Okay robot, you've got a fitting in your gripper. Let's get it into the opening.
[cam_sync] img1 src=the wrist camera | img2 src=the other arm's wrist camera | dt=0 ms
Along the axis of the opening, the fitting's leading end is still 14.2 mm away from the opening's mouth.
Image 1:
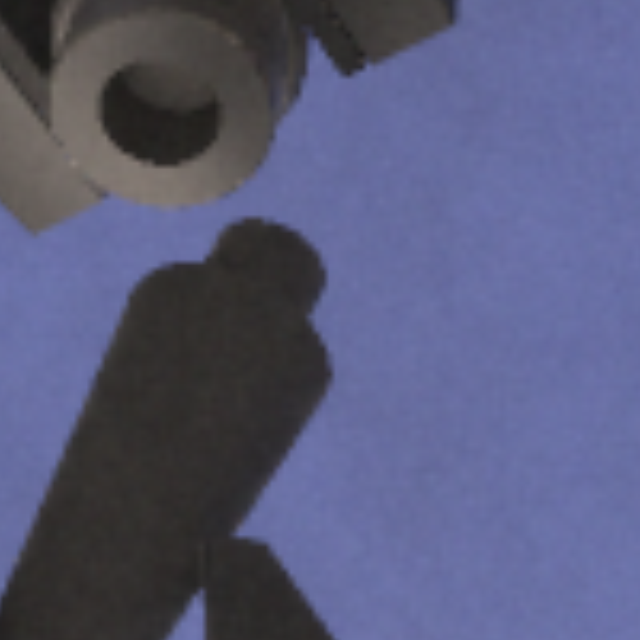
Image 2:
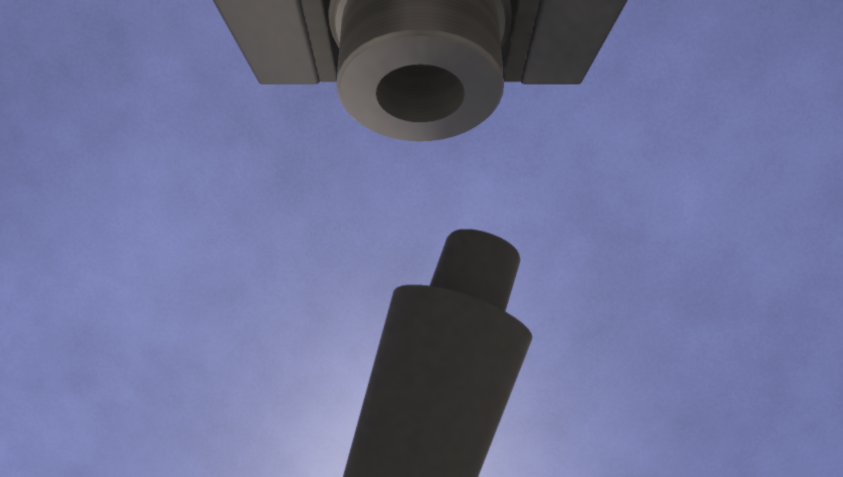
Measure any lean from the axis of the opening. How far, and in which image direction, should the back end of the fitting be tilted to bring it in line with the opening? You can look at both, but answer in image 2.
19.3° to the right
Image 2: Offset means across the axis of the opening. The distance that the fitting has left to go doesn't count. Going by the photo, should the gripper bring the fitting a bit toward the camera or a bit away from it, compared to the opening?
A bit toward the camera, 8.2 mm.
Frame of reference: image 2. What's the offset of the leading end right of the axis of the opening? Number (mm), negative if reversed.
+6.3
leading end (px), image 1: (272, 260)
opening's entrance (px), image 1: (159, 113)
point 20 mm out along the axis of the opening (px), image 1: (117, 265)
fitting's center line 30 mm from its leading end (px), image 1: (93, 597)
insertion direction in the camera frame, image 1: [0.16, -0.50, 0.85]
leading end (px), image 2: (483, 247)
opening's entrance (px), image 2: (420, 95)
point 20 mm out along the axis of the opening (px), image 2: (420, 271)
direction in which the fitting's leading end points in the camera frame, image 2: [0.33, -0.86, 0.39]
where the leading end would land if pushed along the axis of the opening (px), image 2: (478, 138)
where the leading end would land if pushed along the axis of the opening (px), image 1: (291, 151)
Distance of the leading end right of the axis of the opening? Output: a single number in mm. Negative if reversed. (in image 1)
+10.3
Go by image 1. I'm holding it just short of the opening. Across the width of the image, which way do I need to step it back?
To the left.
